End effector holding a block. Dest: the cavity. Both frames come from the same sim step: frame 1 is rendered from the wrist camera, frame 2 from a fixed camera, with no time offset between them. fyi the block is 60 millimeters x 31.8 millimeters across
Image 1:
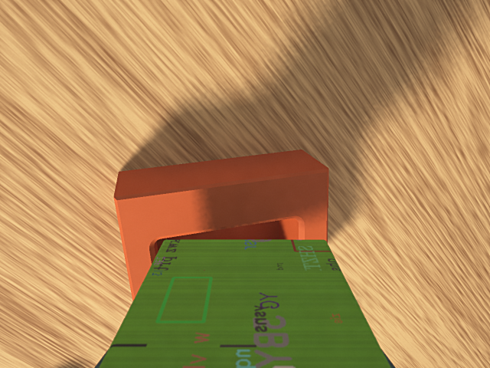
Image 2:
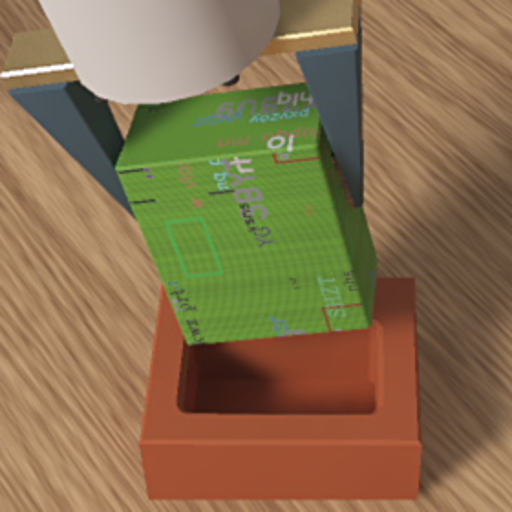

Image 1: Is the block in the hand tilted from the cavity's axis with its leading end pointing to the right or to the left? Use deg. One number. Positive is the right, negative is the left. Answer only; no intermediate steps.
11
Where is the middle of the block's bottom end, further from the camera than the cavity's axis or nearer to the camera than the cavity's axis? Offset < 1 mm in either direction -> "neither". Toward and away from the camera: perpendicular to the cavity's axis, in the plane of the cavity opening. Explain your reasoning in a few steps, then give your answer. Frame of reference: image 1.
Image 1: leading end at [244, 278], cavity at [232, 265]
Image 2: leading end at [284, 301], cavity at [282, 364]
Let g be the gap along the axis, d the offset away from image 1's camera, and s the offset to the right in image 1
s ≈ 2.9 mm
In image 1 it looks 6.1 mm out along the axis: 0.55 g + 0.84 d - 0.01 s = 6.1
In image 2 it looks 20.0 mm out along the axis: 0.59 g - 0.79 d + 0.15 s = 20.0
Solving: g = 22.9 mm, d = -7.7 mm
So: nearer
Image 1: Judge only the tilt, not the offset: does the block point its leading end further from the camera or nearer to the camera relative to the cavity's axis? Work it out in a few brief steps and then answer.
Leading end at [244, 278]
30 mm back along its center line: [244, 325]
If it were straight, that would be at [267, 331]
The difference has a component of 12.6 px nearer to the camera
At about 2.59 px/mm, that's 12.6 / 2.59 = 4.9 mm
Its tail end leans asin(4.9 / 30) = 9° that way, so its leading end points further from the camera
So: further
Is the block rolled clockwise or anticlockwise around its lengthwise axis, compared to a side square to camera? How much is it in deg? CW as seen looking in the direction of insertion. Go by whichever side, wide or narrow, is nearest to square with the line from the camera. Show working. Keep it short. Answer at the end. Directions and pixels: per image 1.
Across its leading end, its midline runs from [167, 278] to [322, 278]
Square to the camera, that would run from [167, 278] to [322, 278]
So it's rolled about 0°
So: 0 degrees
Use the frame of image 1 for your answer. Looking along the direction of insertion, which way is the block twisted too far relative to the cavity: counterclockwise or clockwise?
clockwise
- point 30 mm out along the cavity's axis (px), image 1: [248, 308]
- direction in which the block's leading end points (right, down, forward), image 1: [0.00, -0.25, 0.97]
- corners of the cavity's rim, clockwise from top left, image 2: [191, 322], [377, 323], [378, 409], [181, 409]
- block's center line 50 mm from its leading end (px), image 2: [244, 184]
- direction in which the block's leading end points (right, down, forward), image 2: [0.20, 0.80, 0.57]
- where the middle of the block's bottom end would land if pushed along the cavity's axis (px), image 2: [285, 344]
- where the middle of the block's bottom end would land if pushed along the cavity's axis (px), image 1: [232, 249]
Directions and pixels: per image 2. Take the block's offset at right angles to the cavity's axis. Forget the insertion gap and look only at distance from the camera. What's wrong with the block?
Too far from the camera.
